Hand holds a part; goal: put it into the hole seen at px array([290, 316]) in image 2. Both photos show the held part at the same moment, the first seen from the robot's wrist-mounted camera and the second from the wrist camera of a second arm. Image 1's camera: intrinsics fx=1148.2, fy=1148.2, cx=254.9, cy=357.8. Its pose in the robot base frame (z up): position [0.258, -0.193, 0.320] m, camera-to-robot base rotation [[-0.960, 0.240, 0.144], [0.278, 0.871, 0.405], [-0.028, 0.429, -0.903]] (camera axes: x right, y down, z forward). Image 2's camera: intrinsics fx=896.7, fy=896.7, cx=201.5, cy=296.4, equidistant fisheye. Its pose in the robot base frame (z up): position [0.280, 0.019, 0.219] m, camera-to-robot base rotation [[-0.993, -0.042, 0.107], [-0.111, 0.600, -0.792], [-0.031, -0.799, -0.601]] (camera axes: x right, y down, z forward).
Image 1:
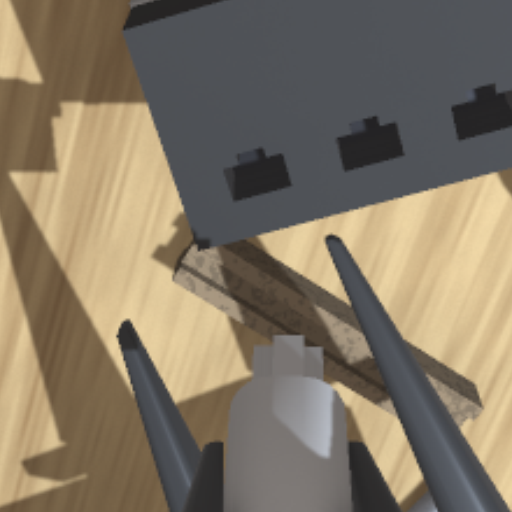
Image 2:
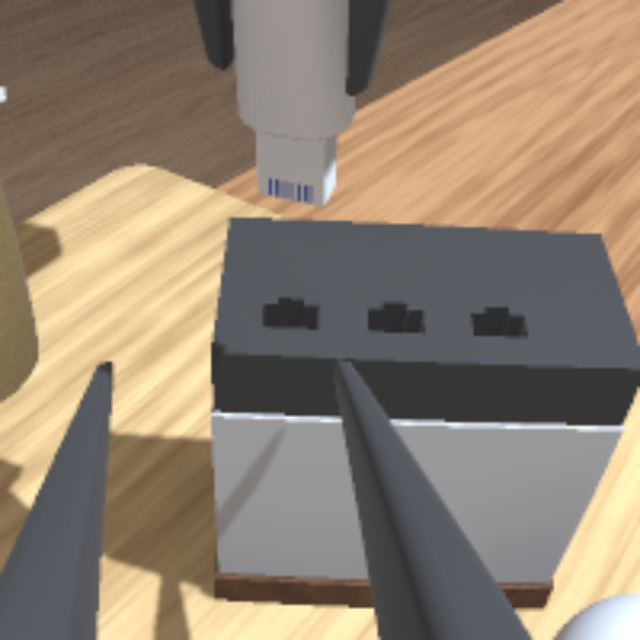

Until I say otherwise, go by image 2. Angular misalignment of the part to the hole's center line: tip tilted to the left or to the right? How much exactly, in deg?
right, 2°
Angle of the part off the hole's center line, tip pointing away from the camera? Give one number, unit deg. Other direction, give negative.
2
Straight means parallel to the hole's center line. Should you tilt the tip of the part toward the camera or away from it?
toward
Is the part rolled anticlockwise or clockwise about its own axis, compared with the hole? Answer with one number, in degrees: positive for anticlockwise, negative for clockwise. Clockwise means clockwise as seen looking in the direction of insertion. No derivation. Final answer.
-17
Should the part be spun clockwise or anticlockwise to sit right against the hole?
anticlockwise
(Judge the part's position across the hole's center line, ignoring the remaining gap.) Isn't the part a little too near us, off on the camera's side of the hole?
Yes
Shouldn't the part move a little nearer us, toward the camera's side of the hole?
No
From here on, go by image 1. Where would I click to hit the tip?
(287, 362)
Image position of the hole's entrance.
(257, 177)
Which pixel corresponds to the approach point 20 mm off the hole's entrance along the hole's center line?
(257, 218)
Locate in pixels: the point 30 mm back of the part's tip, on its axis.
(287, 470)
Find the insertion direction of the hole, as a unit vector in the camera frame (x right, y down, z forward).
[0.00, -0.50, 0.86]
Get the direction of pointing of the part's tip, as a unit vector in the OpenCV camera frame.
[0.02, -0.53, 0.85]
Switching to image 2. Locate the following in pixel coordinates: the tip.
(297, 190)
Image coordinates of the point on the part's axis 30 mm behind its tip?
(295, 29)
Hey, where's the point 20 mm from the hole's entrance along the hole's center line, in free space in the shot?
(293, 243)
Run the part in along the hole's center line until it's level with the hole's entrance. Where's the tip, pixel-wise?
(290, 373)
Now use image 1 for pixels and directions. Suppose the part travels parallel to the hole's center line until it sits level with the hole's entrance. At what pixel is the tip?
(283, 251)
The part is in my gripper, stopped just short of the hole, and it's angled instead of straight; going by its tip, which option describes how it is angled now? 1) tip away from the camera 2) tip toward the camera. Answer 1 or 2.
2
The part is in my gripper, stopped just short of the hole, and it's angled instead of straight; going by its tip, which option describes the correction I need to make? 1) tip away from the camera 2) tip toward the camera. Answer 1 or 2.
1
